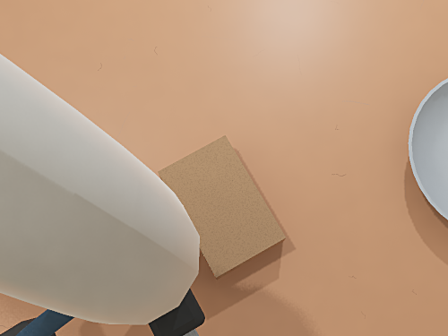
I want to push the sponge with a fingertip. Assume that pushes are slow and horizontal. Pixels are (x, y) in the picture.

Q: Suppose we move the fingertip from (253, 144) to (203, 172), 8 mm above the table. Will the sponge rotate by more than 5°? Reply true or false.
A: true
